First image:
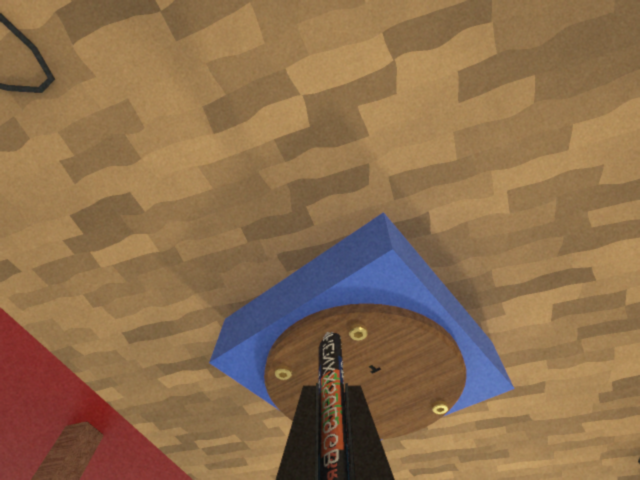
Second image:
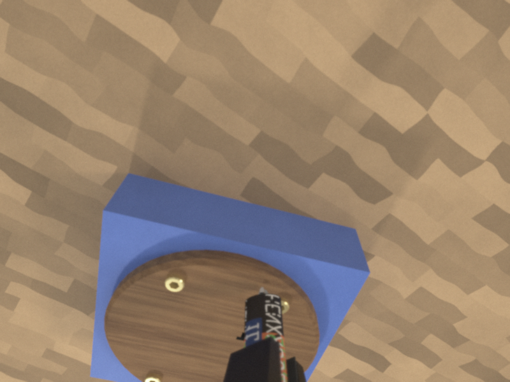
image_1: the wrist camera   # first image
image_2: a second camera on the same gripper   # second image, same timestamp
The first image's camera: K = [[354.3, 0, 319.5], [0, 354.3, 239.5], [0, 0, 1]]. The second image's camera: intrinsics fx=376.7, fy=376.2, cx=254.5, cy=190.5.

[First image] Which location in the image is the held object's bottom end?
[329, 333]
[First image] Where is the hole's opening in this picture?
[373, 368]
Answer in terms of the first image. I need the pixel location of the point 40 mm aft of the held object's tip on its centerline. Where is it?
[332, 442]
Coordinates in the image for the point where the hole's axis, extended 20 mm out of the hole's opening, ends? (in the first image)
[378, 415]
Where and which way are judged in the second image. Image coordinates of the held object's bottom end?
[262, 289]
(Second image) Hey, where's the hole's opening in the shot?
[243, 336]
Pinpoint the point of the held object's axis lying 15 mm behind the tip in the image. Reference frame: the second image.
[263, 324]
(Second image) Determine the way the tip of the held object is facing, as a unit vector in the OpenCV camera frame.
[0.00, -0.53, 0.85]
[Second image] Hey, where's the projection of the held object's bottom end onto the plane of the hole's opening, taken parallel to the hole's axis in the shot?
[262, 285]
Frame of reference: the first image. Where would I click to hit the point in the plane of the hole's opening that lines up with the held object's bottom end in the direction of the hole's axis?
[329, 330]
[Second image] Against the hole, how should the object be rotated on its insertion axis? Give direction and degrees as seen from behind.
Clockwise 25°
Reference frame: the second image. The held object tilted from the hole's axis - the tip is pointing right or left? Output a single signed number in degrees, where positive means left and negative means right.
2
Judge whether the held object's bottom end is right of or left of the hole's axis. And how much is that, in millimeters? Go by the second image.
Right, 6.4 mm
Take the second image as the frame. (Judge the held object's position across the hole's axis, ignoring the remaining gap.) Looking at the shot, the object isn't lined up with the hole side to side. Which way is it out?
Right
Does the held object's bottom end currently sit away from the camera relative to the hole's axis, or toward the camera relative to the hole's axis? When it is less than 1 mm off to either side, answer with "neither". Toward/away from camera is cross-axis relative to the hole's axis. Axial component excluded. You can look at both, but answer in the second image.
Toward
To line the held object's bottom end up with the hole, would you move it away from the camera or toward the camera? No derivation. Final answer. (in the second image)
Away
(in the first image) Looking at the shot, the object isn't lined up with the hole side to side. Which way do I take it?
Right
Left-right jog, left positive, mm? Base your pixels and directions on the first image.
-16.4 mm
